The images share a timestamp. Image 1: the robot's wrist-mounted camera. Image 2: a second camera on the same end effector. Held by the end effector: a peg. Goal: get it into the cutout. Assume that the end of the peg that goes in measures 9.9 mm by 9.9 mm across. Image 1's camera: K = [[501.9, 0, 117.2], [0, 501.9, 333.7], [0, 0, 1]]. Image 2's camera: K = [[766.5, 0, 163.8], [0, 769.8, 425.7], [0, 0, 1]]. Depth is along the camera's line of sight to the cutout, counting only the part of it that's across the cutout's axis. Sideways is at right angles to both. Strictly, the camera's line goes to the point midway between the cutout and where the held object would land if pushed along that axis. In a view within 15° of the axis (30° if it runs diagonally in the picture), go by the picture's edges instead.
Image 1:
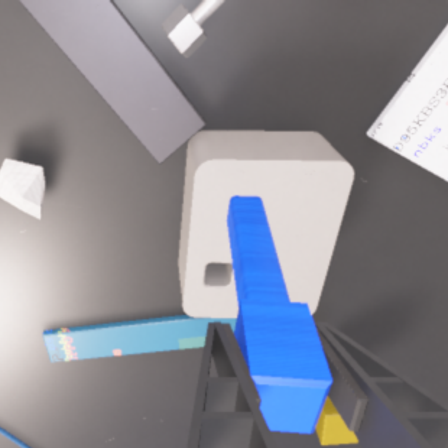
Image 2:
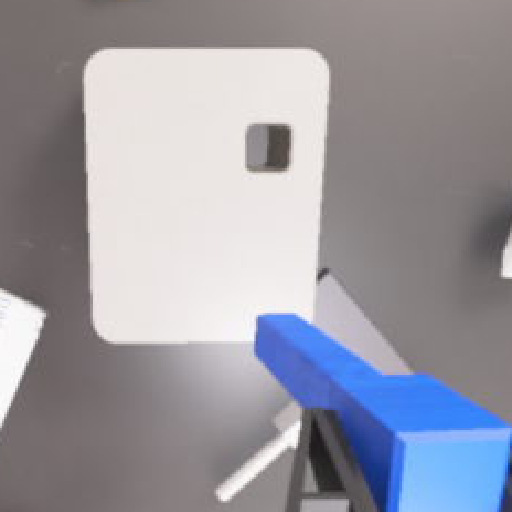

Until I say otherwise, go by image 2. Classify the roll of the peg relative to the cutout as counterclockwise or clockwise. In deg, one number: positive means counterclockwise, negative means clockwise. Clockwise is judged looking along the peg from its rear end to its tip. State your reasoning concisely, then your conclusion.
Across its tip, its midline runs from (275, 358) to (277, 312)
Matched to the cutout, that would run from (275, 358) to (277, 312)
So it's rolled about 0°
Answer: 0
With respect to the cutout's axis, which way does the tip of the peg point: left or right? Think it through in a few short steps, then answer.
Tip at (276, 335)
50 mm back along its center line: (355, 405)
If it were straight, that would be at (335, 417)
The difference has a component of 19.9 px right
At about 6.43 px/mm, that's 19.9 / 6.43 = 3.1 mm
Its rear end leans asin(3.1 / 50) = 4° that way, so its tip points left
Answer: Left
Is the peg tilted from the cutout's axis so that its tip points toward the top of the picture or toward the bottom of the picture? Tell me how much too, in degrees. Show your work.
Tip at (276, 335)
50 mm back along its center line: (355, 405)
If it were straight, that would be at (335, 417)
The difference has a component of 11.0 px toward the top of the picture
At about 6.15 px/mm, that's 11.0 / 6.15 = 1.8 mm
Its rear end leans asin(1.8 / 50) = 2° that way, so its tip points toward the bottom of the picture
Answer: 2° down
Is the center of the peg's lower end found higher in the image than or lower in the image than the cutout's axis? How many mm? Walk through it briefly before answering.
Tip at (276, 335), cutout at (268, 148)
Gap along the axis ≈ 24.2 mm
Pushed straight in, it lands at (258, 310)
Its miss has a component of 162.1 px toward the bottom of the picture
Scale that way ≈ 4.37 px/mm
Offset = 162.1 / 4.37 = 37.1 mm
Answer: 37.1 mm lower
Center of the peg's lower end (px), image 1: (244, 210)
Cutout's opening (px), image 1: (218, 275)
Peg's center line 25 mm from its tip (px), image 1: (252, 251)
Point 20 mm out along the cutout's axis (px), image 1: (225, 303)
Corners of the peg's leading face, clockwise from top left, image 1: (230, 194), (263, 196), (257, 226), (225, 224)
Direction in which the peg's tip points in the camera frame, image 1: [0.11, -0.63, 0.77]
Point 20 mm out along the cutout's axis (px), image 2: (285, 150)
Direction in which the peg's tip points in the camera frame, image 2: [-0.11, -0.33, 0.94]
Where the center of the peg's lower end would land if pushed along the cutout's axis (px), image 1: (233, 182)
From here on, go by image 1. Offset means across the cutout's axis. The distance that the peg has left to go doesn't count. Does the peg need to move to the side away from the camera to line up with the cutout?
Yes
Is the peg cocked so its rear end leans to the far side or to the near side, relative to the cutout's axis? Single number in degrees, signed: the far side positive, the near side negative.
1
